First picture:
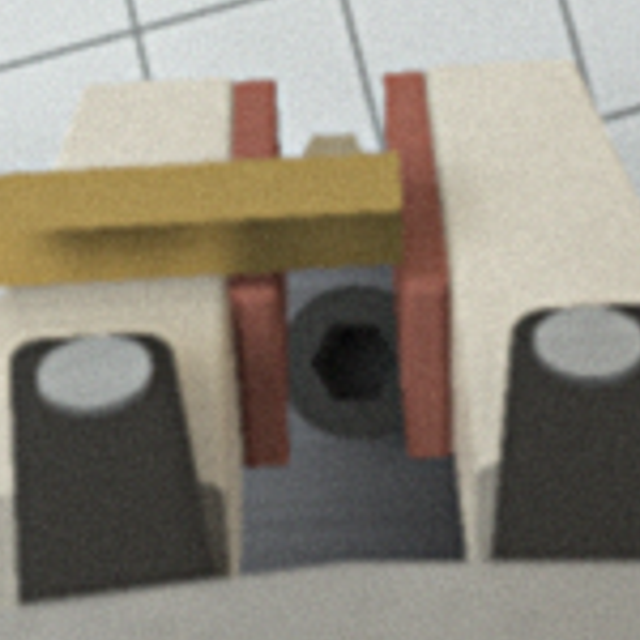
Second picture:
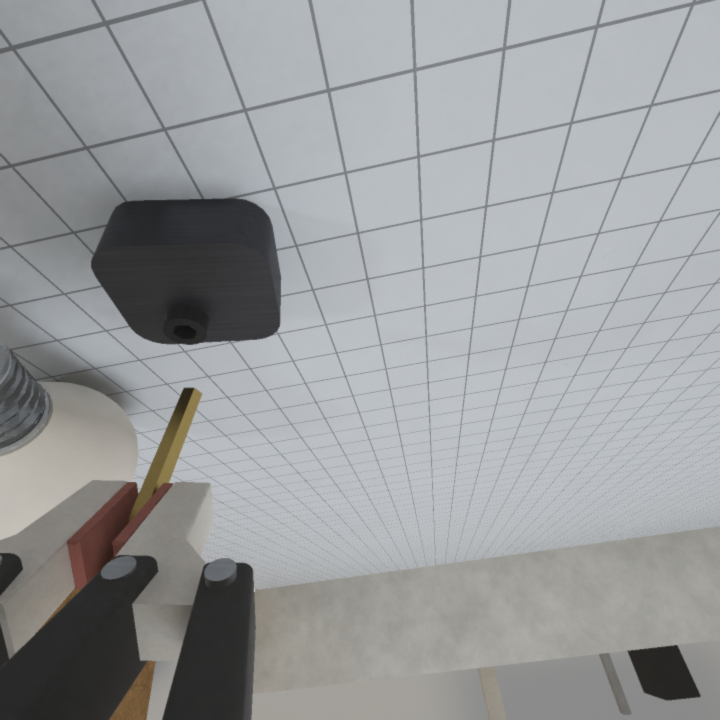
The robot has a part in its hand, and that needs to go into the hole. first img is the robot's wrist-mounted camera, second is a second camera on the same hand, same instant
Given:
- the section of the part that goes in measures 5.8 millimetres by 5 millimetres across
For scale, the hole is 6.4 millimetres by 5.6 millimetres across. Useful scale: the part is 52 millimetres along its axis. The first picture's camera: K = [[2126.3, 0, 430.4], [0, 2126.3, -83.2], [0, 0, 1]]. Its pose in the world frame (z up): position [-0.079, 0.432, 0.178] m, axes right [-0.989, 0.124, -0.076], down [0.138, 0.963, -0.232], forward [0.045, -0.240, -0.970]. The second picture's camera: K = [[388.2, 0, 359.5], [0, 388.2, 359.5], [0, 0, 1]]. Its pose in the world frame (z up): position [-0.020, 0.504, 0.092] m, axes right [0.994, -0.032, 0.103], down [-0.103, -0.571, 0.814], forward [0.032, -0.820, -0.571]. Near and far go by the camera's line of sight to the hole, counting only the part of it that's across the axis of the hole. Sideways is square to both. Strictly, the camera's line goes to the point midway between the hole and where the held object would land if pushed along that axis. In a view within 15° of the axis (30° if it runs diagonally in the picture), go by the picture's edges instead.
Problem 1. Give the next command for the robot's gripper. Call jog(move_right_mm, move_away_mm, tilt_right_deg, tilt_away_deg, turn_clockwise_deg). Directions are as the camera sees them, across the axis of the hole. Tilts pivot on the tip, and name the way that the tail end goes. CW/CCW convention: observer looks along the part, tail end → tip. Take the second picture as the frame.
jog(-4.4, -11.6, 10, 6, 0)
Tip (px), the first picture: (334, 170)
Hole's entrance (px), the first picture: (354, 361)
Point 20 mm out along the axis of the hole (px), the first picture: (318, 352)
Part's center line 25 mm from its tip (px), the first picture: (335, 186)
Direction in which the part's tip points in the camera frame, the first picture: [-0.05, 0.08, 1.00]
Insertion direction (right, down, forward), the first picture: [0.08, 0.23, 0.97]
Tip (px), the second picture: (192, 392)
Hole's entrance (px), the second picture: (185, 332)
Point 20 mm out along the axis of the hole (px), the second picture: (172, 397)
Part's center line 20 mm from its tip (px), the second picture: (166, 457)
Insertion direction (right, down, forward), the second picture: [-0.10, -0.81, 0.57]
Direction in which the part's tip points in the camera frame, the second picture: [0.01, -0.71, 0.70]
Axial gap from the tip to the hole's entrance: 0.0112 m
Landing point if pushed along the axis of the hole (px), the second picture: (197, 359)
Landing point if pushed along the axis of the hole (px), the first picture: (352, 188)
